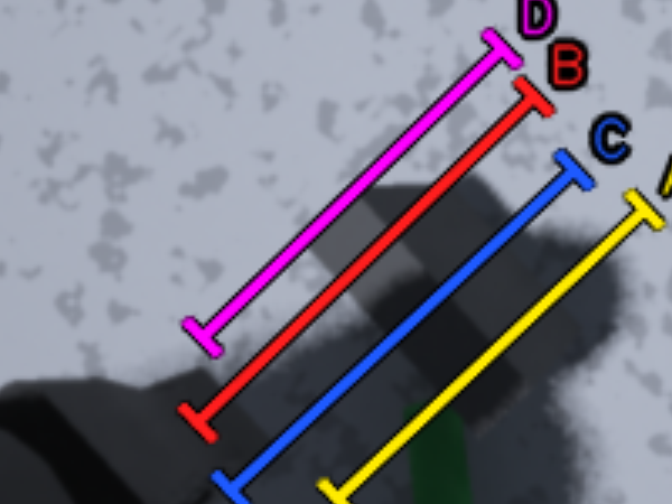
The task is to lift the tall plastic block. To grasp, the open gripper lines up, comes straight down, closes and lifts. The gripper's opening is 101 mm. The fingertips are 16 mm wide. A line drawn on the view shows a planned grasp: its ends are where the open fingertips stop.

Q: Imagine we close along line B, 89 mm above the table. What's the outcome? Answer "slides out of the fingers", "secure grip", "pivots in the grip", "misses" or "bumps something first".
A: misses
